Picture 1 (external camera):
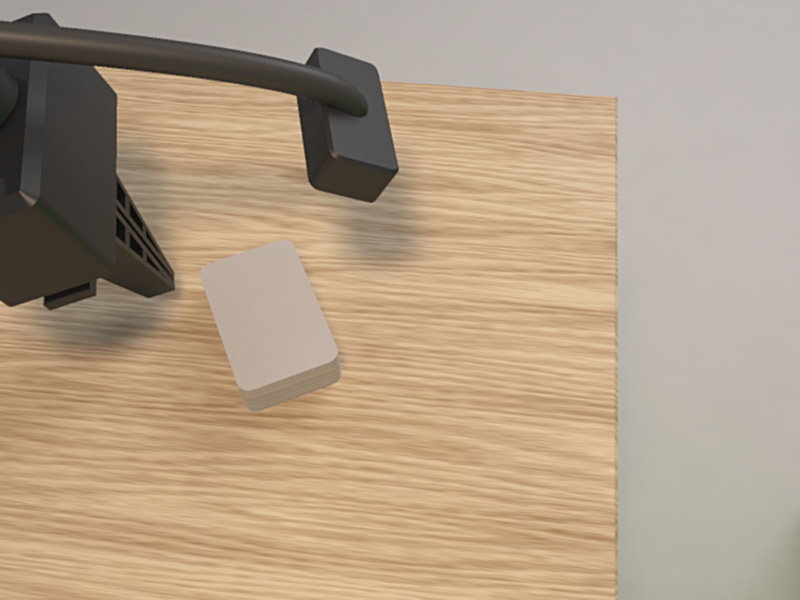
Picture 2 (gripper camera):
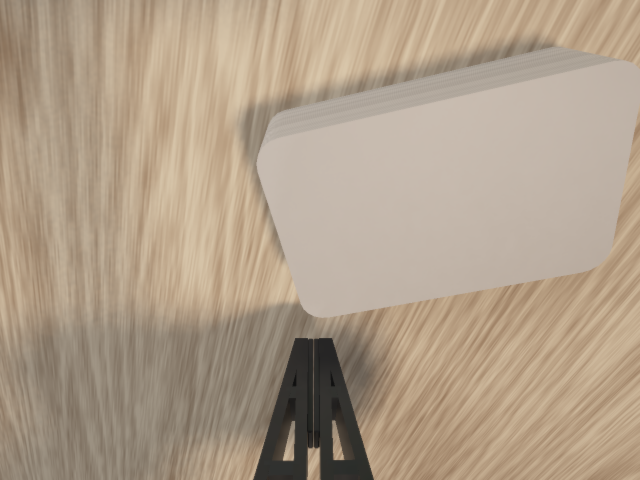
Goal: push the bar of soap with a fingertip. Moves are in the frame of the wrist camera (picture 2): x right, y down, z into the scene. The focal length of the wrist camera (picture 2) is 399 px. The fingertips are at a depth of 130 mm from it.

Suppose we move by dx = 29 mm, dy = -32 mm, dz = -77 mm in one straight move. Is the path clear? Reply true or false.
true

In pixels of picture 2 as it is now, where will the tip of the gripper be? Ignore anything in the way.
(522, 266)

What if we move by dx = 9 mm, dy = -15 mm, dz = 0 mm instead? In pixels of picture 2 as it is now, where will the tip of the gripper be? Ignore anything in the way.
(342, 303)

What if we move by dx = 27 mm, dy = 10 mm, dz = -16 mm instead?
(408, 401)
